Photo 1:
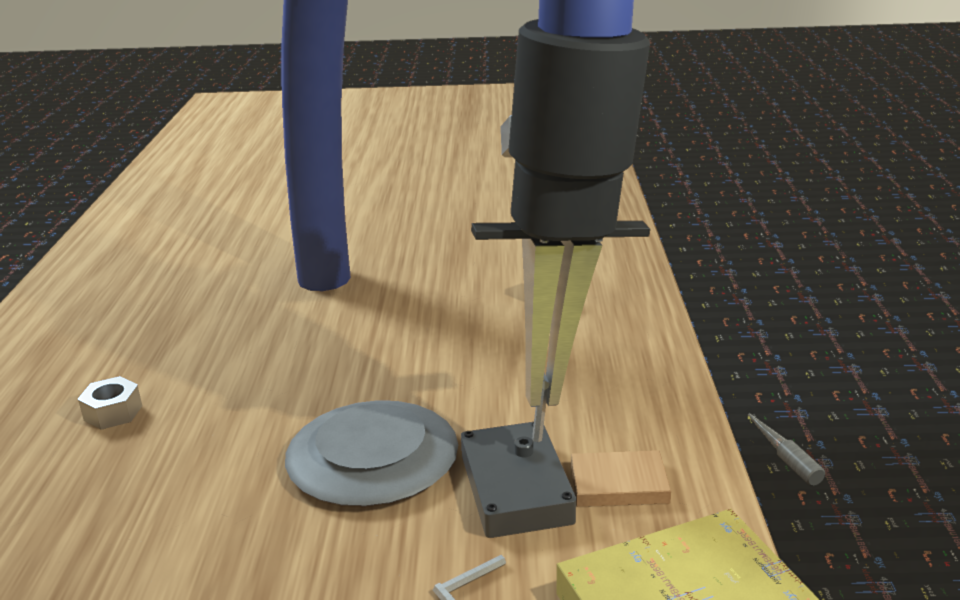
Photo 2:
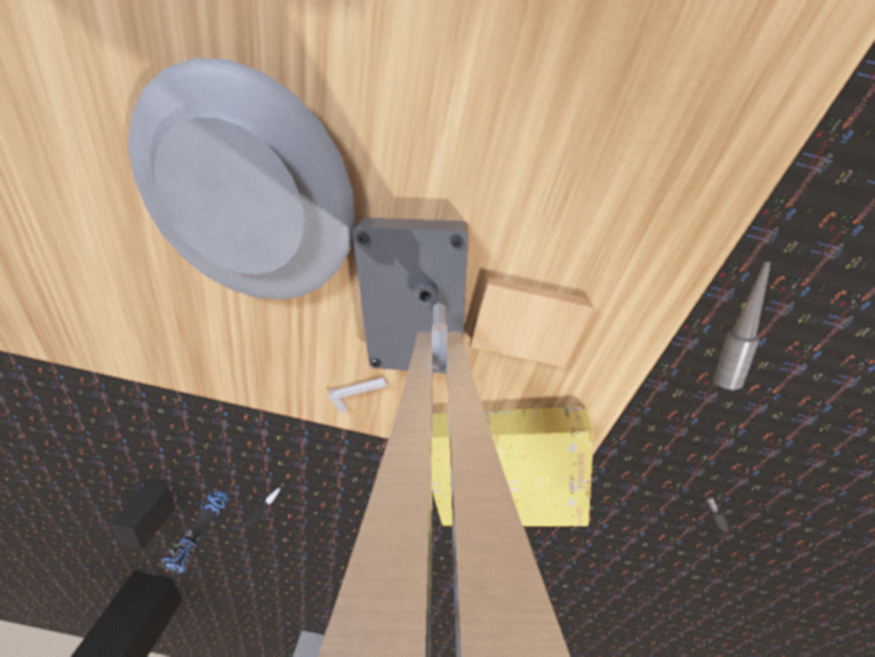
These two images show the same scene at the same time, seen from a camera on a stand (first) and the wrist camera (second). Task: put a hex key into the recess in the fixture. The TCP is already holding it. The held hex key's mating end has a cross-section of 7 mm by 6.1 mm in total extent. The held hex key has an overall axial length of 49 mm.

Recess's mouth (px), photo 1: (523, 441)
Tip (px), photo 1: (536, 439)
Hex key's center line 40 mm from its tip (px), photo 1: (542, 390)
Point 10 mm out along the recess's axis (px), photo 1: (523, 429)
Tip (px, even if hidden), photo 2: (439, 308)
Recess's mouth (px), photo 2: (425, 296)
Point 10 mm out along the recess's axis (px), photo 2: (422, 305)
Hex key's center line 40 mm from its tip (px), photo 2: (439, 351)
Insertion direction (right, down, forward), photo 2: [0.11, -0.52, 0.85]
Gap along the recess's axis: 3.5 mm
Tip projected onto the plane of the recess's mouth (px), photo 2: (439, 305)
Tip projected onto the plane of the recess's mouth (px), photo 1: (536, 444)
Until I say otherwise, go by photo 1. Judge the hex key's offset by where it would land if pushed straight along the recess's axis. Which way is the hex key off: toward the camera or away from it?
Toward the camera, 2.8 mm.
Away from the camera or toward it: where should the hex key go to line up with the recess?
Away from it
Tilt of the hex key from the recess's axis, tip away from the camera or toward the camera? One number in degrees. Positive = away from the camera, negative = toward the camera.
-1
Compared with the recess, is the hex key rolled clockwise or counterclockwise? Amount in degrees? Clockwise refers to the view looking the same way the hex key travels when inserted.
Hard to tell from this view: somewhere between 9° clockwise and 19° counterclockwise. I'd look again from closer, or from another side.
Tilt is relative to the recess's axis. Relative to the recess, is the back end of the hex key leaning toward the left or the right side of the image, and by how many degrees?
Toward the right side, 6 degrees
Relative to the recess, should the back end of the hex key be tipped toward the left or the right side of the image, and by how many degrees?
Toward the left side, 6 degrees
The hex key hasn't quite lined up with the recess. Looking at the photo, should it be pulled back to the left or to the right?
It should be pulled back to the left.
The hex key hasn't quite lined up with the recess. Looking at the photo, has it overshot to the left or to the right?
It has overshot to the right.
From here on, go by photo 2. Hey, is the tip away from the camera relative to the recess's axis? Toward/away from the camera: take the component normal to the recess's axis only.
Yes
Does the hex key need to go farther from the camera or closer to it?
Closer to the camera, by 2.8 mm.
